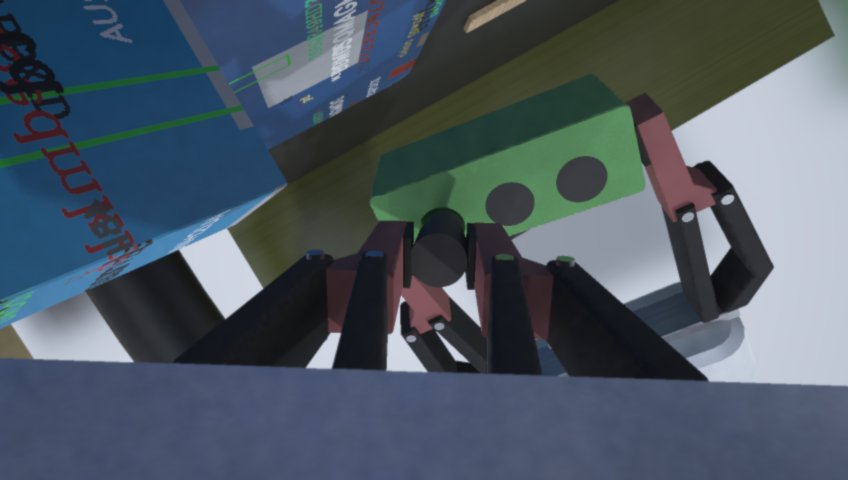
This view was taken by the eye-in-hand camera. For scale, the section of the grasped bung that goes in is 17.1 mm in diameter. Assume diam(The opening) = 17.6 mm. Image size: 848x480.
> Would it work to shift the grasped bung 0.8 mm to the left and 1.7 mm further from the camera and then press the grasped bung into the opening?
No. Tilt the grasped bung's back end 4 degrees to the right and 12 degrees further from the camera, pivoting on its leading end. Then make that move, and slide it straight in.
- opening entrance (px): (442, 228)
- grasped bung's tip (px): (444, 227)
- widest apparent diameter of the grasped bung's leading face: 36 px
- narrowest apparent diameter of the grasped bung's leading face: 34 px
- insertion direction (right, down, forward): [0.01, -0.52, 0.85]
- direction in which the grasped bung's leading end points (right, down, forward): [0.09, -0.34, 0.94]
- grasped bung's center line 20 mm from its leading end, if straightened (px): (445, 256)
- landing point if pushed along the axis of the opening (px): (444, 223)
